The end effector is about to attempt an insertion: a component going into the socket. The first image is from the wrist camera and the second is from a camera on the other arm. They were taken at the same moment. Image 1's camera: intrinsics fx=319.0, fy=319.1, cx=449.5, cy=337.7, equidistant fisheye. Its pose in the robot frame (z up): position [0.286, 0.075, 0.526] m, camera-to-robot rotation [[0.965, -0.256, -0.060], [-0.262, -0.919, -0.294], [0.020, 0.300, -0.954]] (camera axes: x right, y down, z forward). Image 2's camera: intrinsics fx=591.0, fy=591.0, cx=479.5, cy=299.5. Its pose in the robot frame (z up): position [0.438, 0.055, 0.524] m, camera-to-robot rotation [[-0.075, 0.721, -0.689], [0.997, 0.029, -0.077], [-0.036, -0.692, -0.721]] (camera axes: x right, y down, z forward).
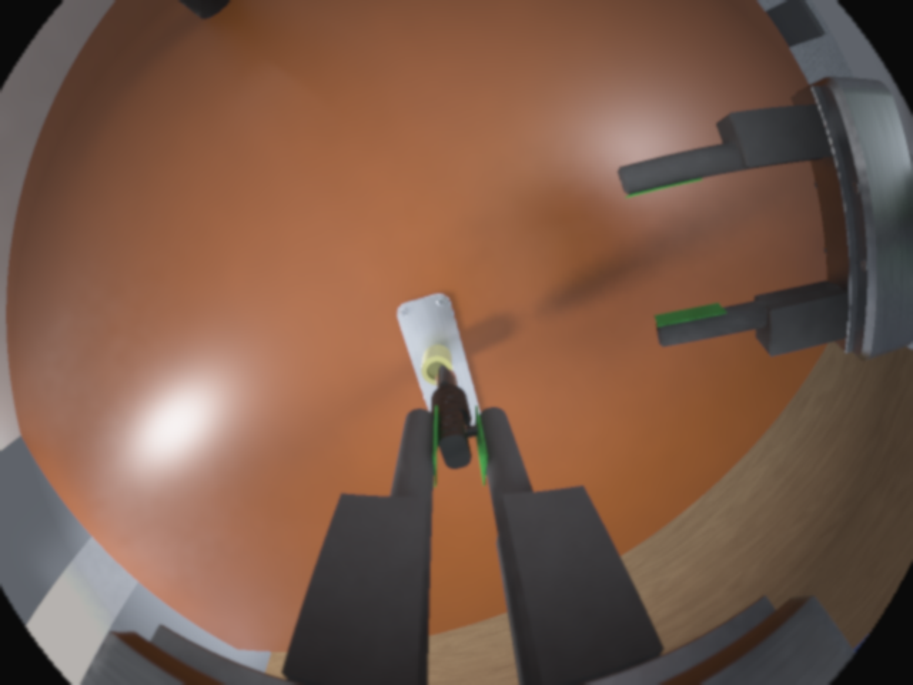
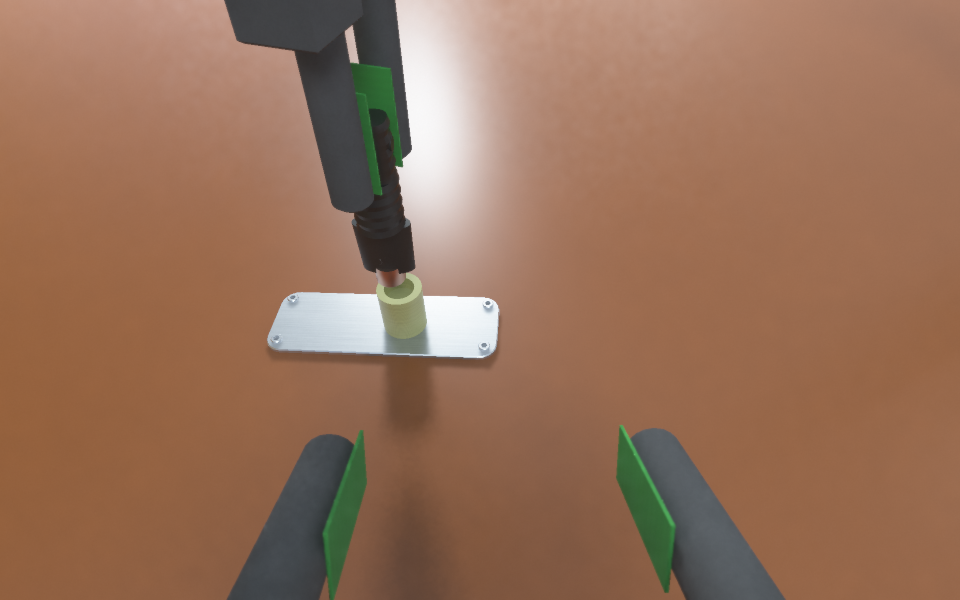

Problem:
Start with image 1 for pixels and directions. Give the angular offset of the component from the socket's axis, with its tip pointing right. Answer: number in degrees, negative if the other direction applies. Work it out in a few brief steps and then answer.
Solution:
Tip at (446, 377)
50 mm back along its center line: (451, 421)
If it were straight, that would be at (447, 424)
The difference has a component of 4.0 px right
At about 2.26 px/mm, that's 4.0 / 2.26 = 1.8 mm
Its tail end leans asin(1.8 / 50) = 2° that way, so its tip points left
Answer: -2

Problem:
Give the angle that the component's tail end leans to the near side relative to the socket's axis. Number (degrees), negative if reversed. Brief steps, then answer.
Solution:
If it were straight, the component would be seen about 25° from end-on
It's seen about 23° from end-on
Its tail end leans 25 - 23 = 2° to the near side, so its tip points to the far side
Answer: +2

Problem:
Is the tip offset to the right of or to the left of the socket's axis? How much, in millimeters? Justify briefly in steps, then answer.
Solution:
Tip at (446, 377), socket at (437, 371)
Gap along the axis ≈ 12.0 mm
Pushed straight in, it lands at (446, 369)
Its miss has a component of 9.1 px right
Scale that way ≈ 1.61 px/mm
Offset = 9.1 / 1.61 = 5.7 mm
Answer: right, 5.7 mm

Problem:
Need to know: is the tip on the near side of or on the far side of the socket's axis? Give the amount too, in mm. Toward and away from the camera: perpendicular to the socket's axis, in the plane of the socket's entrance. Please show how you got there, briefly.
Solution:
Image 1: tip at (446, 377), socket at (437, 371)
Image 2: tip at (391, 277), socket at (399, 288)
Let g be the gap along the axis, d the offset away from image 1's camera, and s the offset to the right in image 1
s ≈ 5.6 mm
In image 1 it looks 3.5 mm out along the axis: 0.4 g + 0.92 d - 0.03 s = 3.5
In image 2 it looks 4.9 mm out along the axis: 0.72 g + 0.38 d - 0.58 s = 4.9
Solving: g = 12.0 mm, d = -1.2 mm
Answer: near side, 1.2 mm

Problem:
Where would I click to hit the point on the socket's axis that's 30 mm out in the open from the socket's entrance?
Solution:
(436, 393)

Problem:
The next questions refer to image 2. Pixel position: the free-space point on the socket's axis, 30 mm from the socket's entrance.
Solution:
(388, 234)

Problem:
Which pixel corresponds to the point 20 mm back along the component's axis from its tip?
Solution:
(384, 241)

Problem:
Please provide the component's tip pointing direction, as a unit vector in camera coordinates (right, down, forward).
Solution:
[0.02, 0.66, 0.75]

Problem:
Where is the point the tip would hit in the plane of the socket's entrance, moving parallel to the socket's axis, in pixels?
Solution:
(395, 297)
